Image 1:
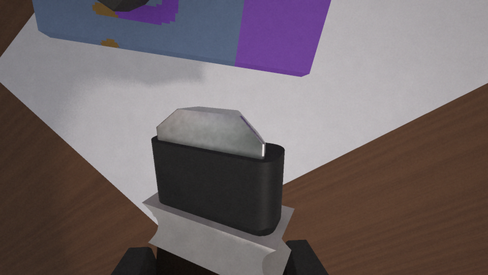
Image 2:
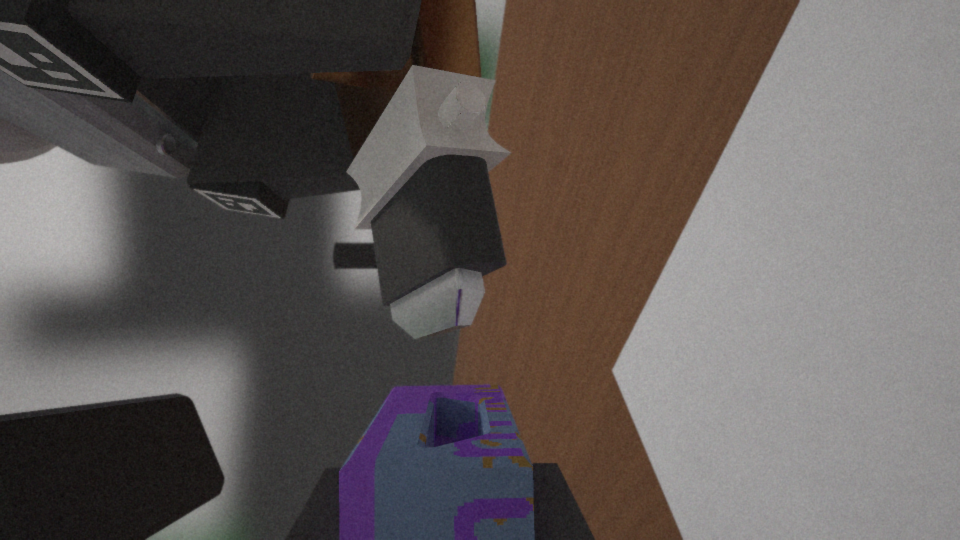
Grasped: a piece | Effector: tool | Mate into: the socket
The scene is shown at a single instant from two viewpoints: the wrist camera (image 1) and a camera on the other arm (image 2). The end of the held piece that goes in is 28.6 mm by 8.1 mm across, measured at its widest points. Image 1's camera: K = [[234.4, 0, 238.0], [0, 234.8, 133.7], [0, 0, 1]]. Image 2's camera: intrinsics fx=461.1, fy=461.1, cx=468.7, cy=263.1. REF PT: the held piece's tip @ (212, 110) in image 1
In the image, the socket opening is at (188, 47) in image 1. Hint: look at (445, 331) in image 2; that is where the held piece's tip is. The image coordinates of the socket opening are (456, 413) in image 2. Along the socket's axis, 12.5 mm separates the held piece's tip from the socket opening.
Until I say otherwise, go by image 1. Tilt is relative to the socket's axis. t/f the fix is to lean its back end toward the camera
false

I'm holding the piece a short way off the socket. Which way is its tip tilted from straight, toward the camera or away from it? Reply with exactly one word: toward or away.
away

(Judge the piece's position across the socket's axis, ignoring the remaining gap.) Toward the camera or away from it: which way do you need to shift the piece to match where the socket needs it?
Away

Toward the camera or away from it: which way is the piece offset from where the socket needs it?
Toward

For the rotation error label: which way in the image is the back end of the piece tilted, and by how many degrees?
Right, 8°

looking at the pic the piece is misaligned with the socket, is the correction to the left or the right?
to the left

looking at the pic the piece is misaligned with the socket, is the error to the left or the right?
to the right

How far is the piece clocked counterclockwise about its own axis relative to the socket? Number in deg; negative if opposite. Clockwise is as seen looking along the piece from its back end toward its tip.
+29
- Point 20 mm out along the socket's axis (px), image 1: (183, 131)
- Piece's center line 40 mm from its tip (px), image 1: (218, 249)
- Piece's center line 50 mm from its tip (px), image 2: (402, 80)
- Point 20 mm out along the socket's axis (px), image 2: (454, 289)
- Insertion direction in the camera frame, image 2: [0.01, 1.00, -0.05]
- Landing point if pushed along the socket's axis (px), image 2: (445, 403)
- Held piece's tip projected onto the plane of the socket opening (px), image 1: (218, 53)

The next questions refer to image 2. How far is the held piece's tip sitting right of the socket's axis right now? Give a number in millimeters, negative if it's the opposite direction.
-1.7

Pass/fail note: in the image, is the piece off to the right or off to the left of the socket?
Off to the left
